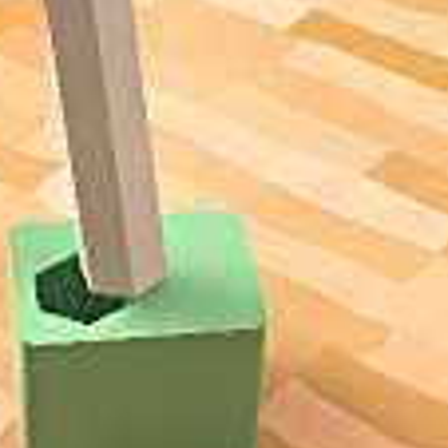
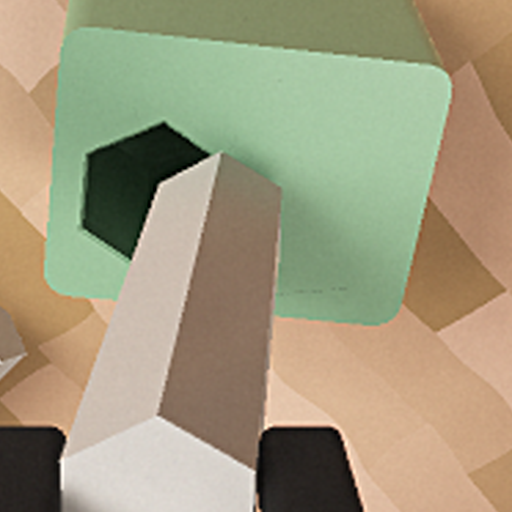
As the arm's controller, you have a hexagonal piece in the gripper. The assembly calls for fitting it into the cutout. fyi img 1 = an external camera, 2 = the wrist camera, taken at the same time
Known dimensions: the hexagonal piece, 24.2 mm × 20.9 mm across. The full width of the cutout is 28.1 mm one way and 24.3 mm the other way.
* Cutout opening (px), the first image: (82, 288)
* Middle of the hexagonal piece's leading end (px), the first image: (124, 271)
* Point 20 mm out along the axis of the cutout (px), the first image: (82, 231)
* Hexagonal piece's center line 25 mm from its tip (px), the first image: (113, 194)
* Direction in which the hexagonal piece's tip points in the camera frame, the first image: [0.19, 0.80, 0.57]
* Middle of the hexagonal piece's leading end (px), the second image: (219, 220)
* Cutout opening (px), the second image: (155, 200)
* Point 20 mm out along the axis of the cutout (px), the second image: (154, 252)
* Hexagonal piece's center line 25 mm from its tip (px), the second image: (209, 270)
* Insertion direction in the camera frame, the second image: [0.00, -0.58, 0.81]
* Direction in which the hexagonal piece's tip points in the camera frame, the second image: [0.10, -0.47, 0.88]
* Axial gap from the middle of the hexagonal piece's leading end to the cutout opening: 5 mm
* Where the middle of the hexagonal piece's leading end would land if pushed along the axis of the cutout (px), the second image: (218, 207)
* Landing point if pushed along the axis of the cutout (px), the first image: (124, 285)

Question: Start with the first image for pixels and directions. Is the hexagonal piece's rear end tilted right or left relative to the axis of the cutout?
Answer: Left

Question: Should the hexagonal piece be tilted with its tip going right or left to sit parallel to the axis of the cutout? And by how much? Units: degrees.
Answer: 7 degrees left

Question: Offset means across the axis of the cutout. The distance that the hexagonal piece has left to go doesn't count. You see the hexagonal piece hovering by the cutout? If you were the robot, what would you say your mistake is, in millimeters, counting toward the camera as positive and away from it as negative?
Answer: -1 mm

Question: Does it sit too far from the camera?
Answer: Yes.

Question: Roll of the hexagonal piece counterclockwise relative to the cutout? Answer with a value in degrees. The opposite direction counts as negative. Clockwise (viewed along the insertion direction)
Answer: 6

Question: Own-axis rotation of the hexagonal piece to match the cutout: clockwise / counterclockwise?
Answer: Clockwise

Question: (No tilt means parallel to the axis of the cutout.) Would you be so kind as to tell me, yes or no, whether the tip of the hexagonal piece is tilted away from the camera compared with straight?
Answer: No

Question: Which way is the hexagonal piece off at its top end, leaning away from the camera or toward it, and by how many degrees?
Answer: Away from the camera, 6°
